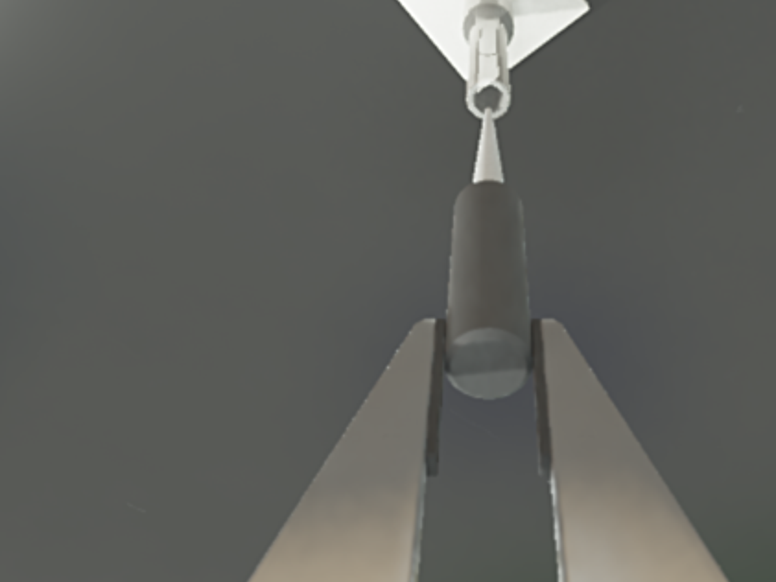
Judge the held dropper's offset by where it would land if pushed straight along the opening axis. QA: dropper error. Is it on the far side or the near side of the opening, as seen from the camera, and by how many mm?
Near side, 2.6 mm
